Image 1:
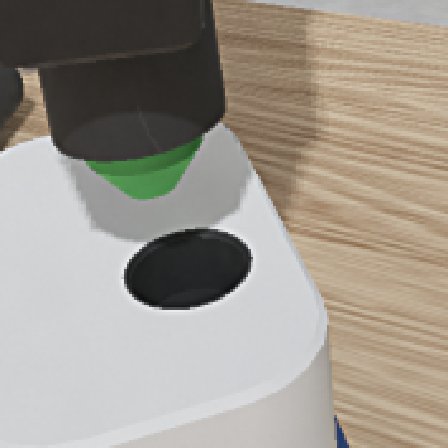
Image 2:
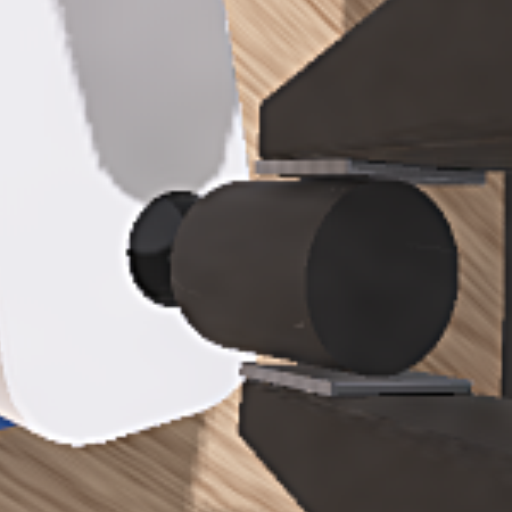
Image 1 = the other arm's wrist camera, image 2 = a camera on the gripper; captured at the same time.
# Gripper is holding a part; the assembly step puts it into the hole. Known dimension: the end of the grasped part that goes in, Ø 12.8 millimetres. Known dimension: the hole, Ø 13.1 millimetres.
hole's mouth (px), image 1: (188, 266)
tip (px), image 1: (151, 185)
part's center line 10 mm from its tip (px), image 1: (137, 102)
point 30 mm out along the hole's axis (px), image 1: (161, 22)
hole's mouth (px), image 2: (178, 249)
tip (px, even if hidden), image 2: (207, 261)
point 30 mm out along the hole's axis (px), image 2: (328, 275)
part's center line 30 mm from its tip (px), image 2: (363, 276)
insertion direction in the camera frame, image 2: [-0.36, -0.02, 0.93]
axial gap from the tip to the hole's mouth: 11.1 mm
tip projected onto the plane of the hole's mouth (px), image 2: (157, 252)
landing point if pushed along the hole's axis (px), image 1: (162, 271)
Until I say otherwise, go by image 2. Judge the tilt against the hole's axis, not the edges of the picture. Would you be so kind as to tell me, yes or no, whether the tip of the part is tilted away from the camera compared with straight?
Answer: Yes
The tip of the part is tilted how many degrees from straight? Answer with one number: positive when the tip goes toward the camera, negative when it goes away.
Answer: -3°
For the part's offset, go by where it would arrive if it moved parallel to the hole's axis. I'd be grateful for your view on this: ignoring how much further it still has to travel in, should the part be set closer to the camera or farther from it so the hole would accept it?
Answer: farther
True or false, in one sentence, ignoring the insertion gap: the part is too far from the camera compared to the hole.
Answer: False, it is not too far from the camera.
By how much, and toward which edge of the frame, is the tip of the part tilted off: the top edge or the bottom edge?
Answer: 3° toward the bottom edge
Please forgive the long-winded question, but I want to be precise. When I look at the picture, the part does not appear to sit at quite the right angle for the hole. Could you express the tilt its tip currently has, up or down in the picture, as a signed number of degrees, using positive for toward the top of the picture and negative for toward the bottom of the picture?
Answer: -3°
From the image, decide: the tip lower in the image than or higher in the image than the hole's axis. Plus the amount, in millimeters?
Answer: lower, 0.8 mm
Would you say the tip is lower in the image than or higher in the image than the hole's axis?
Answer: lower
